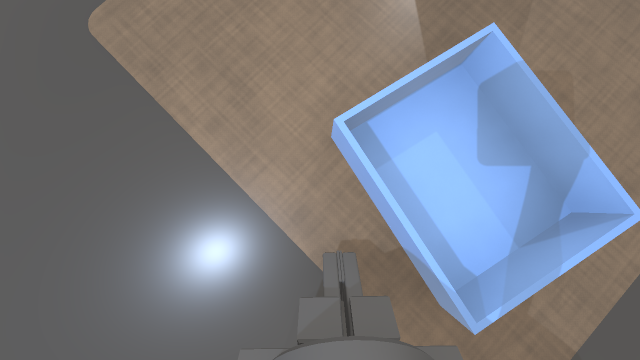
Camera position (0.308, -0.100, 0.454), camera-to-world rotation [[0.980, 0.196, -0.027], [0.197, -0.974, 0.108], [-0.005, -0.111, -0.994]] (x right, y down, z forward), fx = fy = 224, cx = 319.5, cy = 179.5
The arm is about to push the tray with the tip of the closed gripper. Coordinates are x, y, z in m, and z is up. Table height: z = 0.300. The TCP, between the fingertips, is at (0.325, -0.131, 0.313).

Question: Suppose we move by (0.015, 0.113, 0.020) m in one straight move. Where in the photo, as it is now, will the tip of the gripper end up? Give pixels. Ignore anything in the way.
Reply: (404, 75)

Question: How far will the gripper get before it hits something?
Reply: About 0.039 m

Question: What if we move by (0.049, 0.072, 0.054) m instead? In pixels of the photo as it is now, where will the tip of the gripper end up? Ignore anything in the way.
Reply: (505, 135)

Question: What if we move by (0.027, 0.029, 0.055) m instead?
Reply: (433, 232)

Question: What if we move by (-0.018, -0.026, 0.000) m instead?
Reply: (301, 298)

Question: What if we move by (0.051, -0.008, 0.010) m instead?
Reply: (427, 297)
